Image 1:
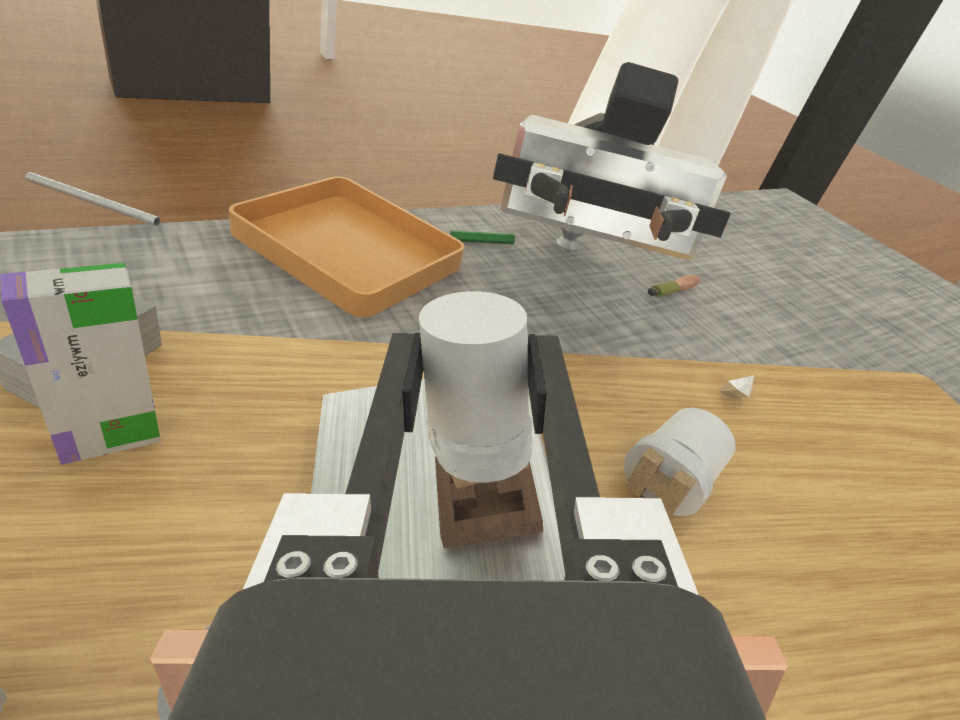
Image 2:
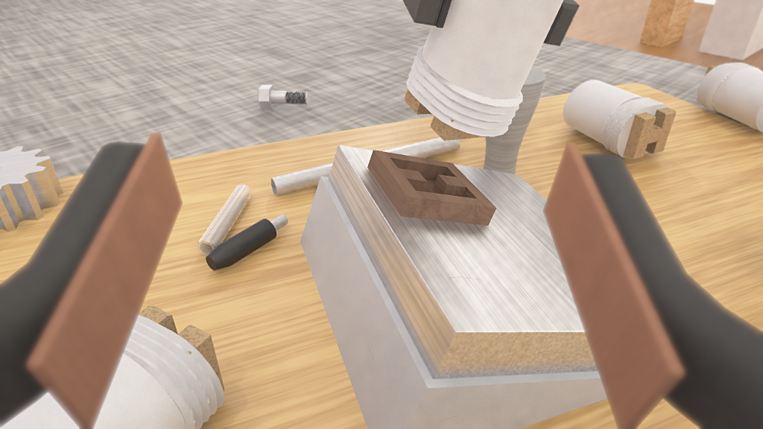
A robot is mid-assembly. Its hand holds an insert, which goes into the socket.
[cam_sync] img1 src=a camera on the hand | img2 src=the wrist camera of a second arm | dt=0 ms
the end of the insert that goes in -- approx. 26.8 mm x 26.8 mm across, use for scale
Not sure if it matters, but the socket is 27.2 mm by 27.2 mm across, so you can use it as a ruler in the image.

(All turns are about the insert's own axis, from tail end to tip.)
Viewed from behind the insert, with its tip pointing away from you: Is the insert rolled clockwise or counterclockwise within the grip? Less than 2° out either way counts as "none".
Counterclockwise

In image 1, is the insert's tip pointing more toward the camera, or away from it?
Away
